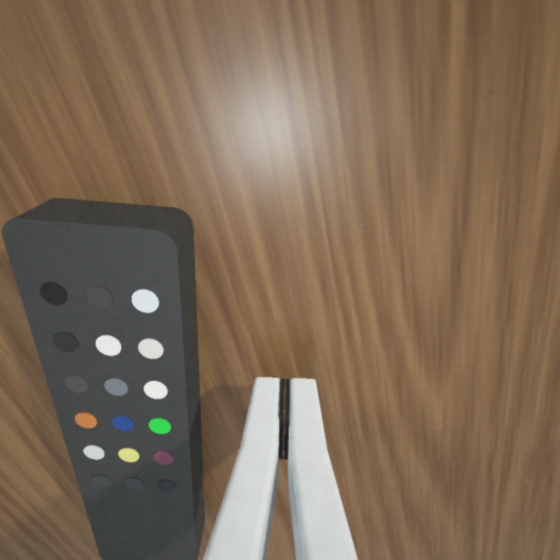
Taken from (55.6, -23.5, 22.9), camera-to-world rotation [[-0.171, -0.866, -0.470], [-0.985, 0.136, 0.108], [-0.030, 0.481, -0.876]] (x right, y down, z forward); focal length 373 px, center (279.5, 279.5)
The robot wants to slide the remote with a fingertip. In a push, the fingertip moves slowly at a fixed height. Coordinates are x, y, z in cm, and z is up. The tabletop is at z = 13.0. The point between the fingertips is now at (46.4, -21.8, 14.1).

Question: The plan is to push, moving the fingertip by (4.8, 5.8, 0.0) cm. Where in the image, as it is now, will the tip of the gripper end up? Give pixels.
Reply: (56, 300)

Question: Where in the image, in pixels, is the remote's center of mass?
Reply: (136, 426)

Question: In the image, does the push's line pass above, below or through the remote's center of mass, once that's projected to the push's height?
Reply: Above it

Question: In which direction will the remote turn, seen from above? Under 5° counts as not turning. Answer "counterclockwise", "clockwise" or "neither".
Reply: counterclockwise
